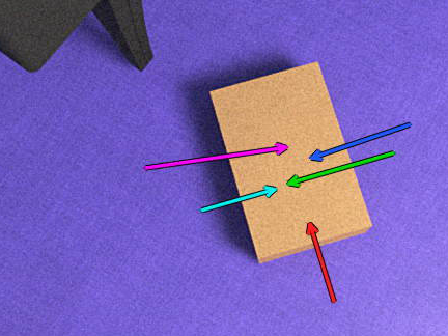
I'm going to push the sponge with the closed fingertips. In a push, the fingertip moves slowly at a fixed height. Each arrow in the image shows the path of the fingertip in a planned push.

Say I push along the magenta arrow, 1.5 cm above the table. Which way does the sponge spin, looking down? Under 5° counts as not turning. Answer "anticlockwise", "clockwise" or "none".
clockwise
